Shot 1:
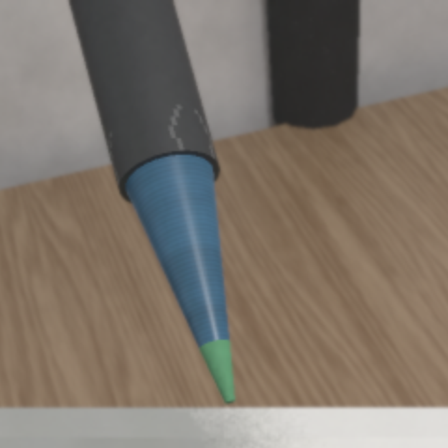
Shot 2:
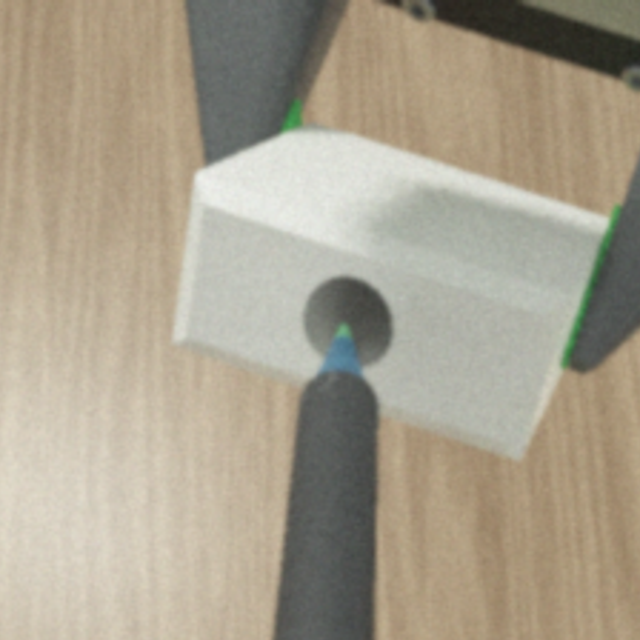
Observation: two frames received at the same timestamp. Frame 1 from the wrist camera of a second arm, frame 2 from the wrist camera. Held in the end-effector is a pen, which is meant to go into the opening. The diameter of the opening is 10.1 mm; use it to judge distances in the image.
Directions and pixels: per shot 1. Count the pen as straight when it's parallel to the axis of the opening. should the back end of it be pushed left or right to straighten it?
right

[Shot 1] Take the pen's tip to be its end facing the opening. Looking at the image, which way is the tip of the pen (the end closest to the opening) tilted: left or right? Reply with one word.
right

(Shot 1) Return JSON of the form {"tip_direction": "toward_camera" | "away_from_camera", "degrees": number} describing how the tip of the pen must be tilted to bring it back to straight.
{"tip_direction": "away_from_camera", "degrees": 8}

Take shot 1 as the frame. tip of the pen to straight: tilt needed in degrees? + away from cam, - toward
+8°
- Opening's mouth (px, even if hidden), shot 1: (228, 417)
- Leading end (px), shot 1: (230, 402)
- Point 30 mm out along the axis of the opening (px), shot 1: (227, 7)
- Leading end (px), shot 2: (344, 327)
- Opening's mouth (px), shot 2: (348, 325)
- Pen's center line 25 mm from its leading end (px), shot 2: (336, 445)
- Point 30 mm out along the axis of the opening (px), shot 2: (259, 410)
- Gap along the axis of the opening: 1.2 mm
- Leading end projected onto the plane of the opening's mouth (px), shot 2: (347, 325)
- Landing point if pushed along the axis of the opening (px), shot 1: (230, 417)
